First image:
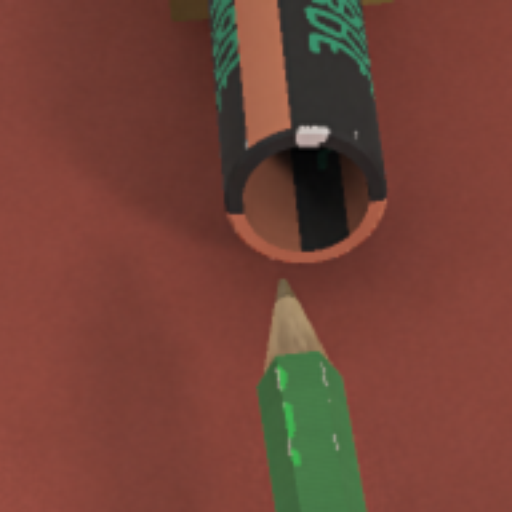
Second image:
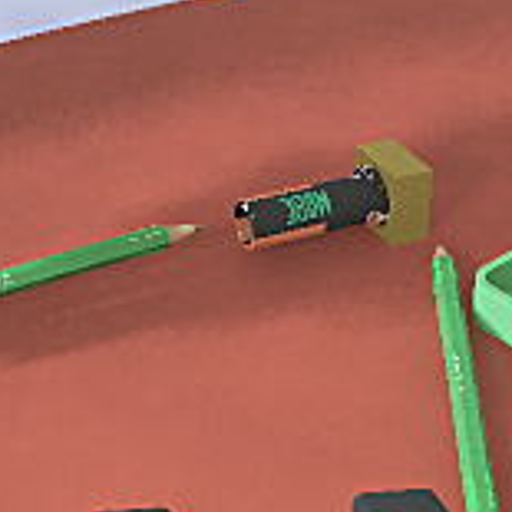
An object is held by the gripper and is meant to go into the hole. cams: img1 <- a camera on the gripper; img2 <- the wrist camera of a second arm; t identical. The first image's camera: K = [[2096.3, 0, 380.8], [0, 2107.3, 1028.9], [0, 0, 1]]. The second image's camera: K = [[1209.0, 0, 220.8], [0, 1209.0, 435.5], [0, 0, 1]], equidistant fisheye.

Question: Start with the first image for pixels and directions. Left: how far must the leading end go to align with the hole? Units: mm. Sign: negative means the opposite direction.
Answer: -2.8

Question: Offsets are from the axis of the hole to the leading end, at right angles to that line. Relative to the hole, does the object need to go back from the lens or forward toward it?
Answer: Back from the lens, 1.5 mm.

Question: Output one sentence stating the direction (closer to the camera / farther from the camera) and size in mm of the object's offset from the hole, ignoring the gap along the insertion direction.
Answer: The object is 1.5 mm closer to the camera.

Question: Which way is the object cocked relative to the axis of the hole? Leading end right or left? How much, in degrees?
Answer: left, 2.7°

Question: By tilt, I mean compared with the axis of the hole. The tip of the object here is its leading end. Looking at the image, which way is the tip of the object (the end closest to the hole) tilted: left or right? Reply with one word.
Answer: left
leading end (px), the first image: (282, 282)
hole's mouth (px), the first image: (306, 200)
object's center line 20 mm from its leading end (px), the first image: (311, 454)
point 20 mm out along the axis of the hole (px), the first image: (324, 360)
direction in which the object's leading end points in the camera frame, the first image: [-0.14, -0.87, 0.47]
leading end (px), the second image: (202, 226)
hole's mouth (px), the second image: (244, 225)
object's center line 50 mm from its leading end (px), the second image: (37, 273)
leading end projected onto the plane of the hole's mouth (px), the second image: (239, 217)
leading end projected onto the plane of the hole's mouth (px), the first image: (273, 189)

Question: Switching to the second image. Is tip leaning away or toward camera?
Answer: away

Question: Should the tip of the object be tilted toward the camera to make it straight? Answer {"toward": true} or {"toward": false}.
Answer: {"toward": true}

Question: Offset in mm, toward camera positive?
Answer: -1.7 mm

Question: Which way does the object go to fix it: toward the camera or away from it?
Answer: Toward the camera, 1.7 mm.
